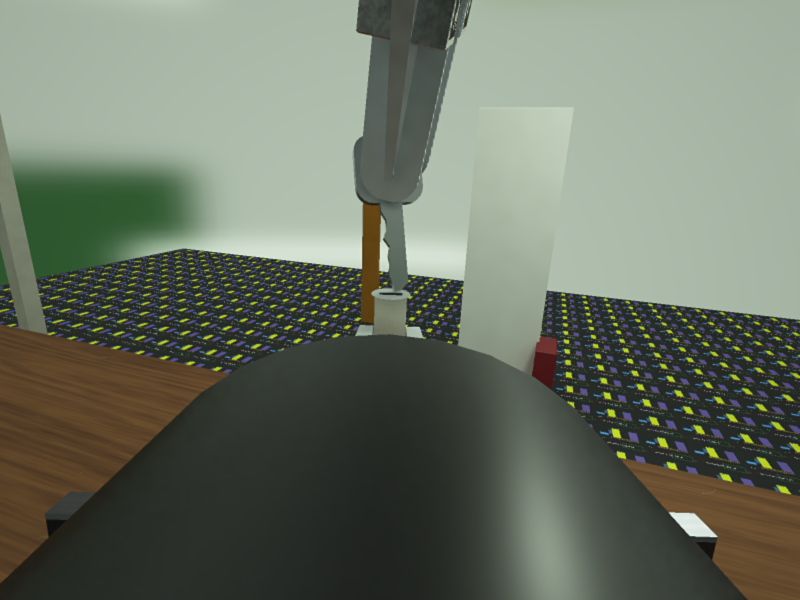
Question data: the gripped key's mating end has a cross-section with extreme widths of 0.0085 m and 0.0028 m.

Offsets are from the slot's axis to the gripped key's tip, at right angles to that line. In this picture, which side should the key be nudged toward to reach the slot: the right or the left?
It should be nudged toward the left.
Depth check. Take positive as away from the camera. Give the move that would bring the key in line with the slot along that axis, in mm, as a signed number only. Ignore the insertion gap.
-2.7
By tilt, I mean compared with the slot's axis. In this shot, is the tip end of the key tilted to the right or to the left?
It's tilted to the right.
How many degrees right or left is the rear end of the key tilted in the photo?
7° left.
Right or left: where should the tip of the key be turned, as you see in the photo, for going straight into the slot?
left
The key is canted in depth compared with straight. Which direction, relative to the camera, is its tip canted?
Toward the camera
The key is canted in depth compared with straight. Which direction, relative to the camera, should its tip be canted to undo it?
Away from the camera
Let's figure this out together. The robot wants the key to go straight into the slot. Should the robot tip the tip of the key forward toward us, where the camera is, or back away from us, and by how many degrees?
Back away from us, 20 degrees.
